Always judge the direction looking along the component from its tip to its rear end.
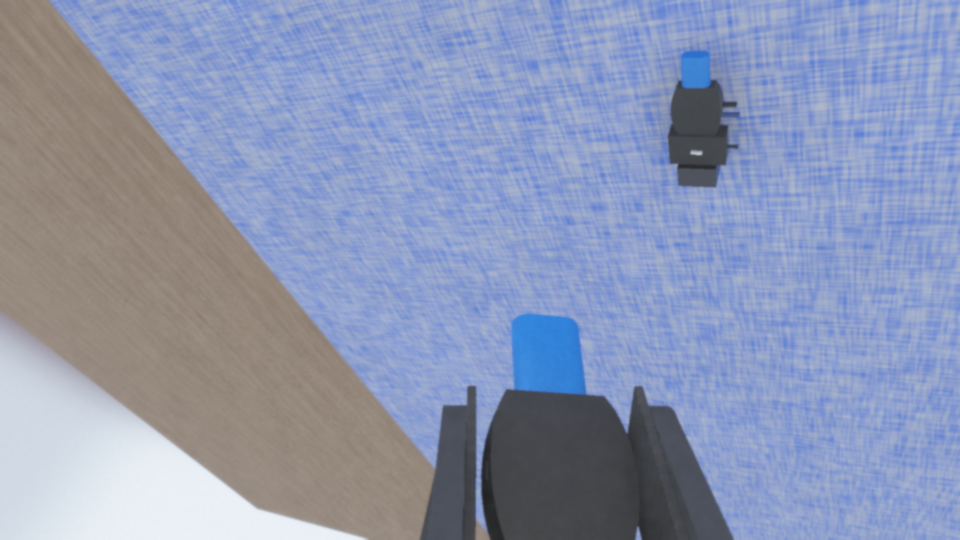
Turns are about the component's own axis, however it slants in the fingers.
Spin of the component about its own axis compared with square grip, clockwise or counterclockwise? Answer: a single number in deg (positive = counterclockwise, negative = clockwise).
10

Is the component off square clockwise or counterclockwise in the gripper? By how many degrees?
counterclockwise, 10°
